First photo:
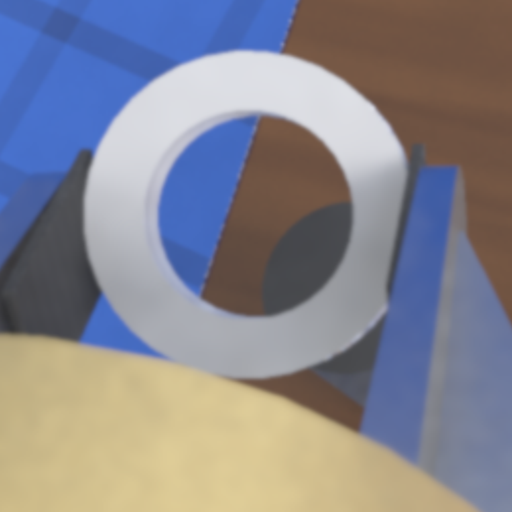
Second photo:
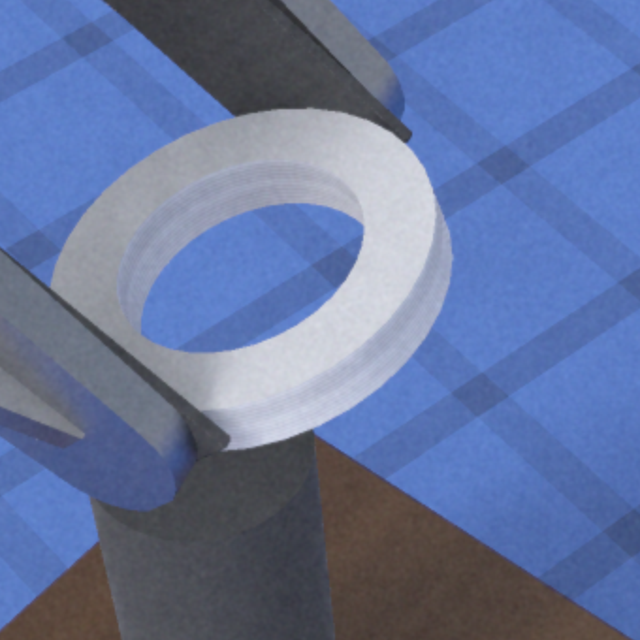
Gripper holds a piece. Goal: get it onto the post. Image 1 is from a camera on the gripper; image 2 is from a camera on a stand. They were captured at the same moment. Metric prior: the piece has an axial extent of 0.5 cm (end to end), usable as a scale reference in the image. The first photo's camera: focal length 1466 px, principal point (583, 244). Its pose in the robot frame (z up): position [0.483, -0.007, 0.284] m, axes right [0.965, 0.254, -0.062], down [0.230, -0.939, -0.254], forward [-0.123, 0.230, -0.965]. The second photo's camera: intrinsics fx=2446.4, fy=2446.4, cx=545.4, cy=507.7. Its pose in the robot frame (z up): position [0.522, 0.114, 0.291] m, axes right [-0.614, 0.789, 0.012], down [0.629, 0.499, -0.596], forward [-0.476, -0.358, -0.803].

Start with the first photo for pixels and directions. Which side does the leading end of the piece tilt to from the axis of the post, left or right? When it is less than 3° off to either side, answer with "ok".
left
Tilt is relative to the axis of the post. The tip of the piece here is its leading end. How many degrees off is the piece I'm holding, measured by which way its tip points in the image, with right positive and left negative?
-4°
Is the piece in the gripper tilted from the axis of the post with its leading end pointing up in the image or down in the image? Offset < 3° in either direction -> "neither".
up
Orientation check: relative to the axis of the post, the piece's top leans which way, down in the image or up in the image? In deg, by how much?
down, 14°
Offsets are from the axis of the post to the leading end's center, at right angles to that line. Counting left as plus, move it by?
-6.0 mm
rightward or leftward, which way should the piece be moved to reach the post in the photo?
rightward
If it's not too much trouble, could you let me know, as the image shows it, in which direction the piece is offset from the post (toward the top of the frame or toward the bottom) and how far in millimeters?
Toward the top of the frame, 3.9 mm
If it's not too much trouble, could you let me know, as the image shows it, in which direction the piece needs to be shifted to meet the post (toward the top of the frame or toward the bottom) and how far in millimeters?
Toward the bottom of the frame, 3.9 mm
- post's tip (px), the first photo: (349, 286)
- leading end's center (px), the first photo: (259, 216)
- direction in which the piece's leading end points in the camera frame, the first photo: [-0.02, 0.01, 1.00]
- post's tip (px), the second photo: (198, 447)
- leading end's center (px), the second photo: (261, 296)
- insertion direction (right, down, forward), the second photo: [-0.01, 0.60, 0.80]
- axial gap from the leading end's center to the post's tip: 13.9 mm
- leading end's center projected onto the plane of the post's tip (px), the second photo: (275, 409)
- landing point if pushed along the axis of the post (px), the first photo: (295, 251)
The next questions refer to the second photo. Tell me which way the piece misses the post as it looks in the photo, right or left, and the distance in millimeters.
Right, 6.6 millimeters
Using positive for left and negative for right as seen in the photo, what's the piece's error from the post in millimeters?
-6.6 mm
